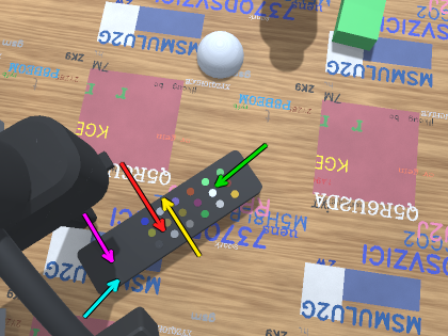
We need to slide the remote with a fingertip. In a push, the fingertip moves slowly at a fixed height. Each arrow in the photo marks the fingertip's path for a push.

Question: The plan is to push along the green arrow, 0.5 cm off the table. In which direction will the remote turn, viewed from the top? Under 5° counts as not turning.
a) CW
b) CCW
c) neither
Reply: c
